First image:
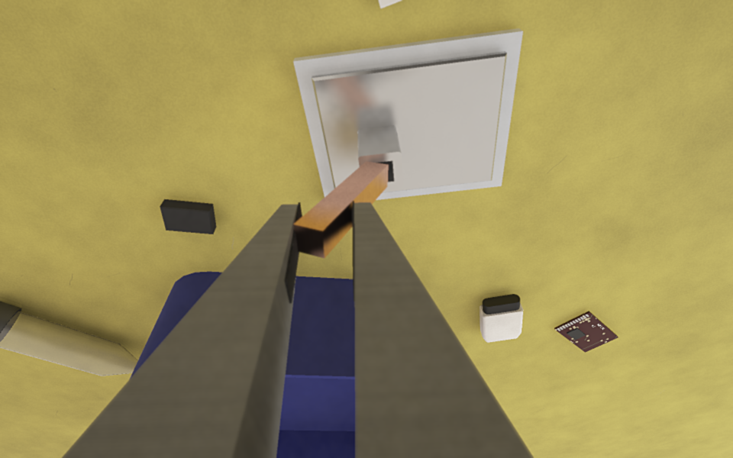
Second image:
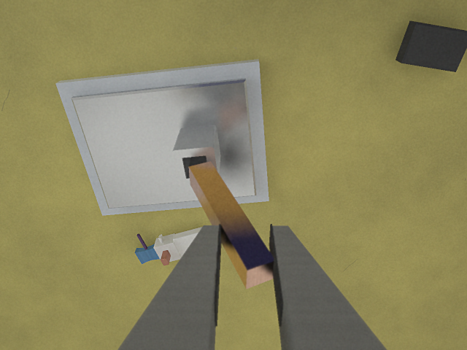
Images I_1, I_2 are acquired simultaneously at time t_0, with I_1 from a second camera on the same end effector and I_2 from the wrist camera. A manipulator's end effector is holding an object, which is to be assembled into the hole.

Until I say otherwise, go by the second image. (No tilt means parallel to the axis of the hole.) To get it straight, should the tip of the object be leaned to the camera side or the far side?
Lean it 4° to the far side.
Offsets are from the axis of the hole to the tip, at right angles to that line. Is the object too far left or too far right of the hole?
right
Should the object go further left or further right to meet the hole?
left
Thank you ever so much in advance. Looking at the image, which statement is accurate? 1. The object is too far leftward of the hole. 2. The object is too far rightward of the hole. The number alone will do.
2
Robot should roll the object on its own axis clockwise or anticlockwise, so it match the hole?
anticlockwise
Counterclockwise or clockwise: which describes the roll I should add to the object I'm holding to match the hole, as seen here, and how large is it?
Counterclockwise, 5°.
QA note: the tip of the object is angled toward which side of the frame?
Left
